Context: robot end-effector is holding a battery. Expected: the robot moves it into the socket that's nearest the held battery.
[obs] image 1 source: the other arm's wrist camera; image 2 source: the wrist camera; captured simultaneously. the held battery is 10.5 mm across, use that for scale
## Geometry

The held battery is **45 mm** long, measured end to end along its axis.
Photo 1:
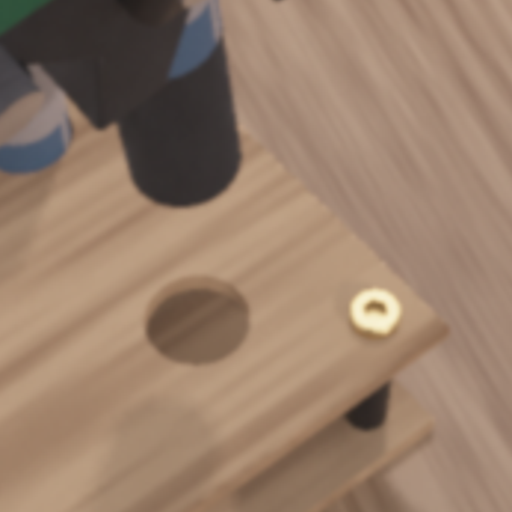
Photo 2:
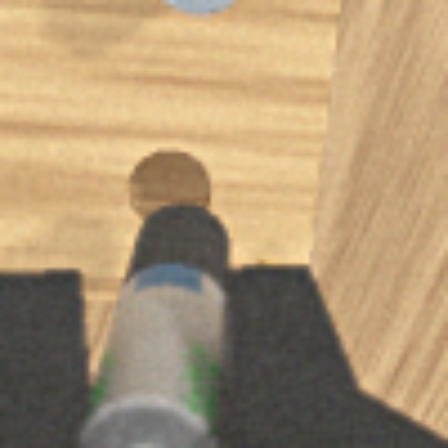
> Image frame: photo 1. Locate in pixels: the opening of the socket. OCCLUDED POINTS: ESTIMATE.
[197, 319]
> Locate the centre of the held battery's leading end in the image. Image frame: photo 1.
[185, 162]
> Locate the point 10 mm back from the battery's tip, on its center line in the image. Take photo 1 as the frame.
[170, 93]
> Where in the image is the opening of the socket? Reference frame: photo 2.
[169, 190]
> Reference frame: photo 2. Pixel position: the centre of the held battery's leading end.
[183, 246]
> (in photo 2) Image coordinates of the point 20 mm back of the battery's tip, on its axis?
[170, 322]
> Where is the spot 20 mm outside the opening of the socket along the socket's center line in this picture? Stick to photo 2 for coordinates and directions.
[173, 243]
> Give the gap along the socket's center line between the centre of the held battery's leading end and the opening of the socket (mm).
23.7 mm
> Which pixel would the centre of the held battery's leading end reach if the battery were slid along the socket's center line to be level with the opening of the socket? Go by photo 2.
[176, 182]
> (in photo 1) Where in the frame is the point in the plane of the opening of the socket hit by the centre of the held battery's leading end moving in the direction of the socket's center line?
[197, 308]
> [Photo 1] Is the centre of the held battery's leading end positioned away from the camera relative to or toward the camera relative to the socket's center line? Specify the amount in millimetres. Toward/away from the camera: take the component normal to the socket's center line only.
Away, 1.4 mm
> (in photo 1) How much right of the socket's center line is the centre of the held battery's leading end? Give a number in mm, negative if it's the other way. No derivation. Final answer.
0.1
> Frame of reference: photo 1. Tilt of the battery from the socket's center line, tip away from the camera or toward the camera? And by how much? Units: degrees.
Away, 3°
